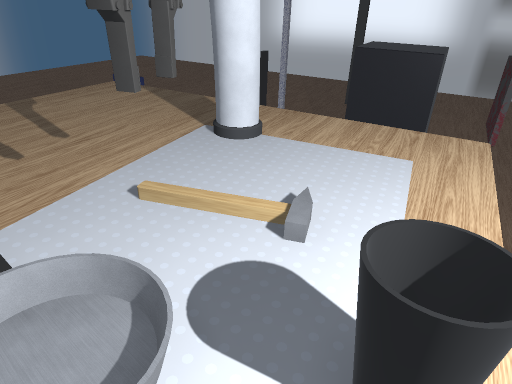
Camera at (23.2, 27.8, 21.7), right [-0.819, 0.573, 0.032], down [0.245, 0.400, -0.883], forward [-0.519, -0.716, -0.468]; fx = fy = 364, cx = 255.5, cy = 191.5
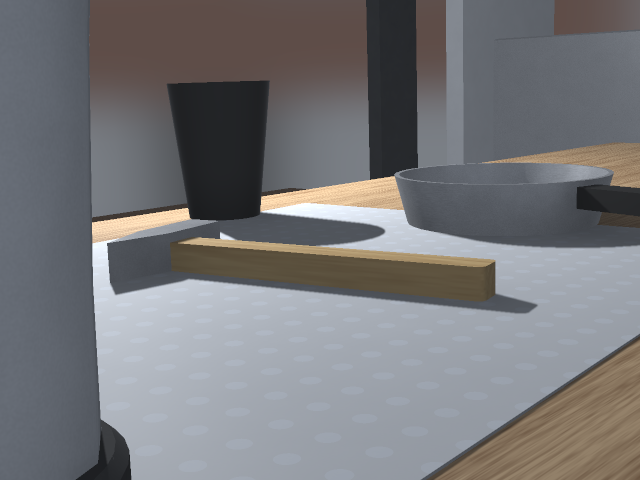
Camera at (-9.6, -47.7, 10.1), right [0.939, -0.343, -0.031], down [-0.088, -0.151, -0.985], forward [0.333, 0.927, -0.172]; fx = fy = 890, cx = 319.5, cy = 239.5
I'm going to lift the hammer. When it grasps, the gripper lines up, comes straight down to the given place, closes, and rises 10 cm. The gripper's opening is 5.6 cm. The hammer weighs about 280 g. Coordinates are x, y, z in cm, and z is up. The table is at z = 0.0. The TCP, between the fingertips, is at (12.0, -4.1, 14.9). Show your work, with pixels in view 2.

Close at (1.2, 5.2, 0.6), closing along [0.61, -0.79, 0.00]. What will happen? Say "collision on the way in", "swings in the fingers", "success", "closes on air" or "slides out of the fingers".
Open fingertips: (159, 244) and (230, 251)
Their height above the table: 0.6 cm
Way in: clear.
The fingers overlap it by 1.6 cm from their tips.
Width at the pads: 2.2 cm
Once gripped, the pads press on it head-on.
Weight: about 280 g
Center of mass: (187, 249), 3.1 cm horizontally from the middle of where it's gripped
The pads can hold that.
Answer: success
